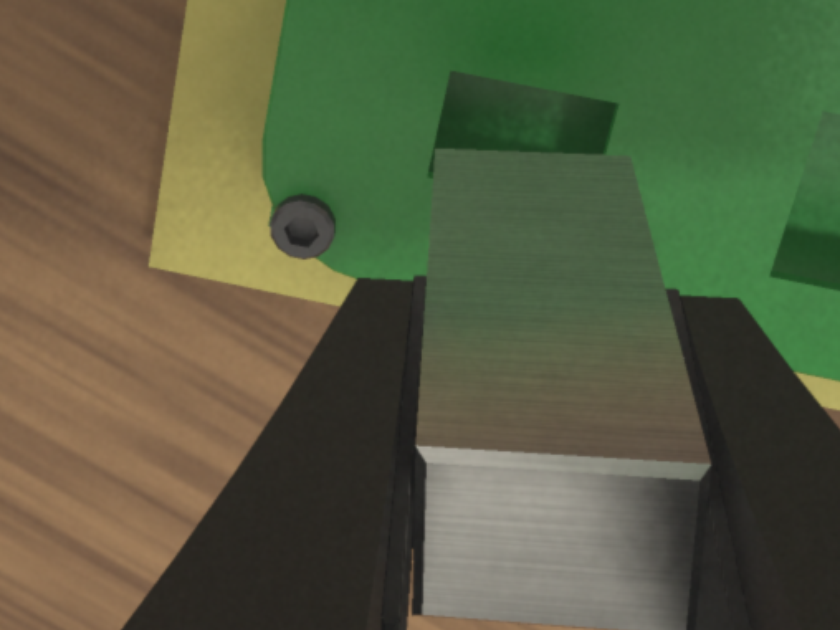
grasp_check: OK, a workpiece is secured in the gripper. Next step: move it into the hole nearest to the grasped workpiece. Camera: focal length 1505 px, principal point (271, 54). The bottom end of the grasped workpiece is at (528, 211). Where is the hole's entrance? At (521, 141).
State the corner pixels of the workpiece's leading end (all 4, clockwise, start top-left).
(442, 153), (621, 159), (614, 269), (439, 261)
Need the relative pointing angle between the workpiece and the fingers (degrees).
4.3
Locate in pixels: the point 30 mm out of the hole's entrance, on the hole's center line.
(530, 301)
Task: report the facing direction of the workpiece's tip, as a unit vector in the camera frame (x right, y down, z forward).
[0.13, -0.31, 0.94]
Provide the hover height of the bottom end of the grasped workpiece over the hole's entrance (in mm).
18.4
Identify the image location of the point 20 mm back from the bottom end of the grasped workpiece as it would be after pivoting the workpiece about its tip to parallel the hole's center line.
(536, 339)
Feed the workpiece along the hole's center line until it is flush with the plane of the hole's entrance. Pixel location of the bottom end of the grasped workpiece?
(523, 123)
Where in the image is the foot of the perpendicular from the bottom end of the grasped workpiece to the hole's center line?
(526, 231)
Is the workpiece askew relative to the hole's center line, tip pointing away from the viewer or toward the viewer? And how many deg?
2.6° away
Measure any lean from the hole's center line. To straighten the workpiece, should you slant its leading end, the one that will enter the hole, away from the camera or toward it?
toward
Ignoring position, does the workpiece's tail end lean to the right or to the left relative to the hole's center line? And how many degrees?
0.6° right
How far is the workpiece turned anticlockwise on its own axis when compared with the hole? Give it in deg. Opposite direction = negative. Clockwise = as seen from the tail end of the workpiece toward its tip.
9.9
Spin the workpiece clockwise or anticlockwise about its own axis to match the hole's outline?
clockwise
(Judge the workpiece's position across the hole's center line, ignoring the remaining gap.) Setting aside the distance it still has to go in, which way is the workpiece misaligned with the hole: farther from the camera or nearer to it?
Nearer
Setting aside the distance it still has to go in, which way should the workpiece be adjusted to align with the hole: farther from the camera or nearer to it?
Farther
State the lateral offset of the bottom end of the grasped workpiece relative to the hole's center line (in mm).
1.8
